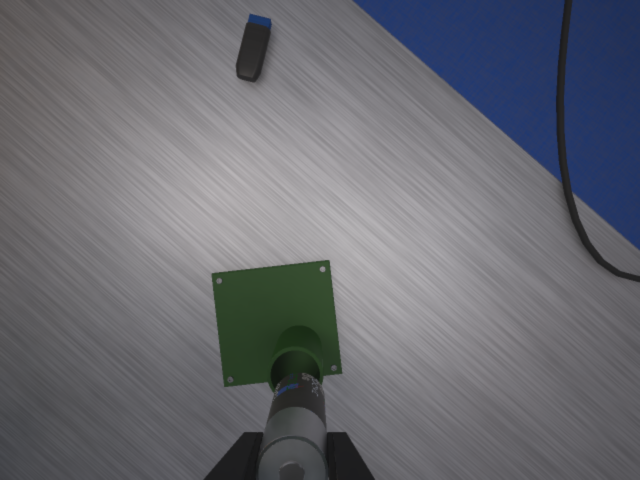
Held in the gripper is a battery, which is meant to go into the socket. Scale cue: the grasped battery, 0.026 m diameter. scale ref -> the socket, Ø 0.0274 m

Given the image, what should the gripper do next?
Move the battery 4 mm left and 6 mm closer to the camera. Then guide it straight in.
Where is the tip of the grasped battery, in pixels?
[299, 397]
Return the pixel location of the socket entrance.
[295, 375]
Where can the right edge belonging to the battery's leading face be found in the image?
[324, 400]
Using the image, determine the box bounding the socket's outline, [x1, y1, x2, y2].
[270, 350, 319, 399]
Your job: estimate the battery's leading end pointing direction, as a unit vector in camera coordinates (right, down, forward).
[0.00, 0.00, 1.00]
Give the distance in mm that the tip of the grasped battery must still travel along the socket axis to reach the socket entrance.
12 mm
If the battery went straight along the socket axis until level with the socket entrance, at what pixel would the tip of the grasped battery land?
[300, 385]
